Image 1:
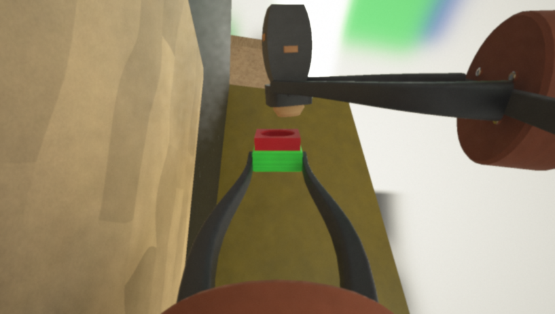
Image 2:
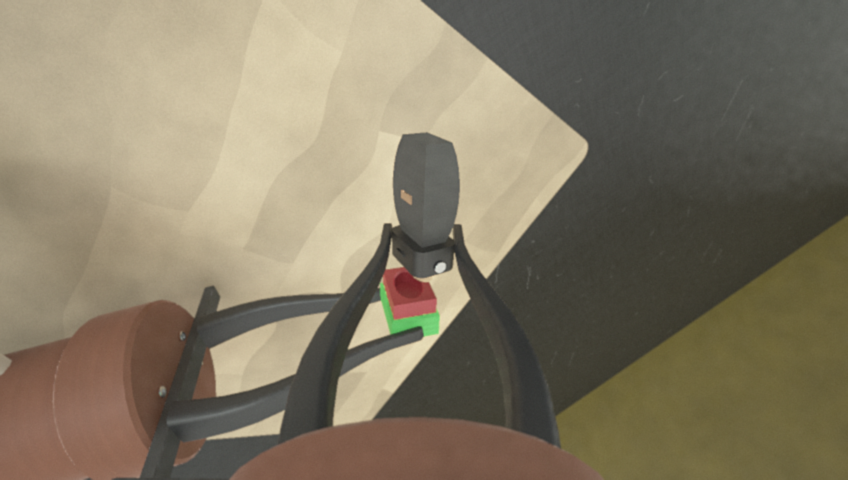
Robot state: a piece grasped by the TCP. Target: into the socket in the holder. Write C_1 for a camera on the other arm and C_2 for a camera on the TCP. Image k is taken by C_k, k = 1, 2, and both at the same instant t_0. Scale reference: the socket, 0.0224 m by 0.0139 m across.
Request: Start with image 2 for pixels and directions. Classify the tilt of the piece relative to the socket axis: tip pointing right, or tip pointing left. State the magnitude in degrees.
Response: left, 1°
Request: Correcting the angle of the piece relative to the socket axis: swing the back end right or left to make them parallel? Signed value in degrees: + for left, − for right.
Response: 1
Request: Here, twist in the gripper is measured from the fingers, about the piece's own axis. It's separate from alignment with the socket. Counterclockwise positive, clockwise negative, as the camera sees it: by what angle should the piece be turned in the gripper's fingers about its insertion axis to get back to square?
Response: -30°
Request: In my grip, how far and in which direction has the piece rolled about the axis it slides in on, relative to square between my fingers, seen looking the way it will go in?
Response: 30° counterclockwise
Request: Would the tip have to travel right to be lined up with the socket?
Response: no
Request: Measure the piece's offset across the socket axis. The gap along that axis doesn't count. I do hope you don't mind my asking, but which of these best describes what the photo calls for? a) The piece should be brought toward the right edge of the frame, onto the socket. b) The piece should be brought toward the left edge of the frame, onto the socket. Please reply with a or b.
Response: b
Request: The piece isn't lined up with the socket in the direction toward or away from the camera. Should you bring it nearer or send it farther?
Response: Farther
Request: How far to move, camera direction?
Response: 7 mm away from the camera.
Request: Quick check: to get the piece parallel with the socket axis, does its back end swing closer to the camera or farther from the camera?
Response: closer
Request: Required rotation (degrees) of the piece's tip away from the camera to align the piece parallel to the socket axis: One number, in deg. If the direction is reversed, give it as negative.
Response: 3
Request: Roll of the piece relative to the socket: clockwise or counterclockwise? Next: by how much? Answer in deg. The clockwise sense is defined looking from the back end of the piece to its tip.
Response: counterclockwise, 14°
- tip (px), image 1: (289, 115)
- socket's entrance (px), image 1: (277, 133)
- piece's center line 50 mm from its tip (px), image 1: (286, 34)
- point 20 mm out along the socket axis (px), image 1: (277, 103)
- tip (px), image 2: (421, 273)
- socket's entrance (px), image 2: (408, 283)
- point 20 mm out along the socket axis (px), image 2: (408, 250)
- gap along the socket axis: 11 mm
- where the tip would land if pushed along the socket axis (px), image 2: (420, 291)
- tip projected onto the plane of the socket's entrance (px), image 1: (288, 131)
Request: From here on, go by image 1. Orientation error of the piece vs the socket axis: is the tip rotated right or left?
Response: right
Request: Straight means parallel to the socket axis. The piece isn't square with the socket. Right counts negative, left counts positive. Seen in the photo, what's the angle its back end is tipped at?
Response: 3°
